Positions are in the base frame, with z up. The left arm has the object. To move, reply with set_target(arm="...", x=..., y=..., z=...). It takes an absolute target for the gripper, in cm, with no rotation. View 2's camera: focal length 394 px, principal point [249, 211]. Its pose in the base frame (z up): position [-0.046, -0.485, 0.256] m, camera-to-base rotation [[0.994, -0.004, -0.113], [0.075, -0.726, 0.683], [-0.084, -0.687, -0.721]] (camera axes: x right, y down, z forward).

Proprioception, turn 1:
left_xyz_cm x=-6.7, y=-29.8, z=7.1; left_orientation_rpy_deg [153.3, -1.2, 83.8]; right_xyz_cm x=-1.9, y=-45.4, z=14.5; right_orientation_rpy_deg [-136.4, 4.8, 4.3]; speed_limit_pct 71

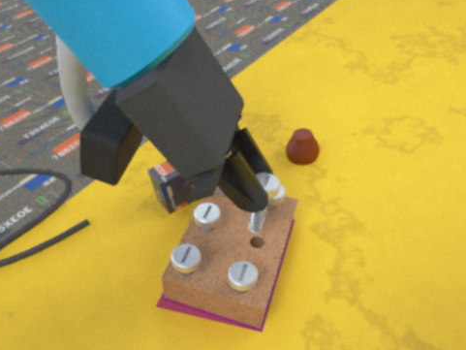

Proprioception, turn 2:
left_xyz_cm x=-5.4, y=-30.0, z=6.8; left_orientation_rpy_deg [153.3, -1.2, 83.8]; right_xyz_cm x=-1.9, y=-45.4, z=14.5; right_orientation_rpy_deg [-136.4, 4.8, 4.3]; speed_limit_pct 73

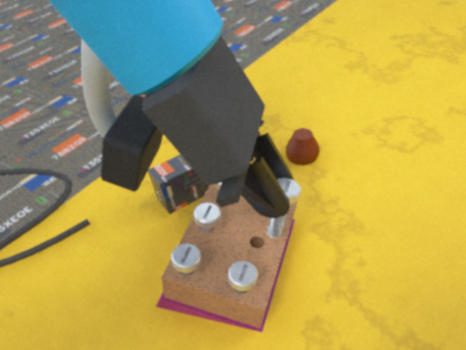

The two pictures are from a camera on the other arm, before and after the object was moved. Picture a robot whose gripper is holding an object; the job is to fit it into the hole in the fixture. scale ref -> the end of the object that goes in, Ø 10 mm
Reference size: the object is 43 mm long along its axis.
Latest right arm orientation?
[-136.4, 4.8, 4.3]
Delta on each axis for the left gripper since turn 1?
x=1.3, y=-0.2, z=-0.3
